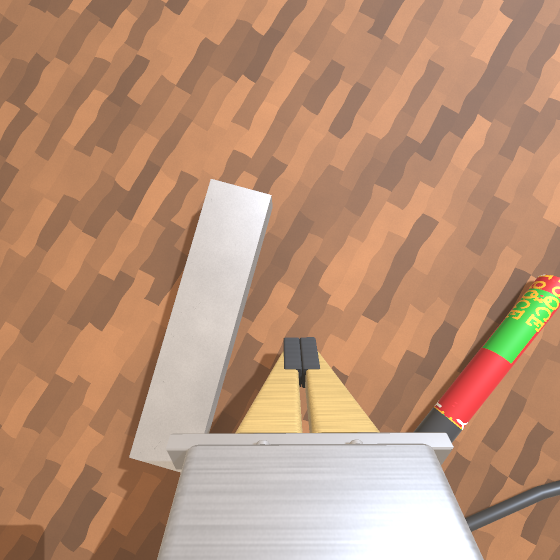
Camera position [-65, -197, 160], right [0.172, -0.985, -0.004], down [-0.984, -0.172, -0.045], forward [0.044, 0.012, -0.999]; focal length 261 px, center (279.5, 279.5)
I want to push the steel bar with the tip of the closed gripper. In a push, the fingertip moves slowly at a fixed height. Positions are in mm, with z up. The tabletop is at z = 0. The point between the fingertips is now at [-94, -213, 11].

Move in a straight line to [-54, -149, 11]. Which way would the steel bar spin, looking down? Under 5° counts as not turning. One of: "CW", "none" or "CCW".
CCW
